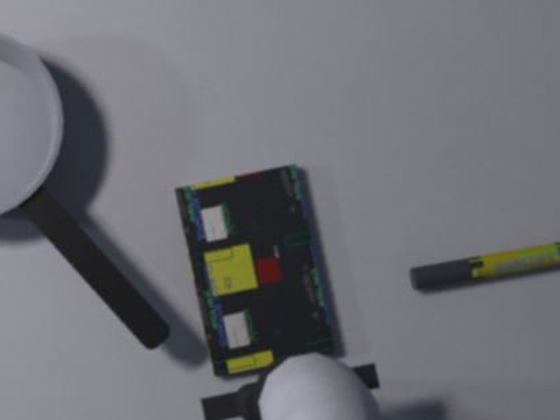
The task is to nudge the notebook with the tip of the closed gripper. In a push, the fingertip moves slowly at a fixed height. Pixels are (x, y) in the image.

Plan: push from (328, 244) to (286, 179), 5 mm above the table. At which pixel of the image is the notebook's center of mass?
(254, 269)

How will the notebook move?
It slides, and turns counterclockwise by about 10° (seen from above).
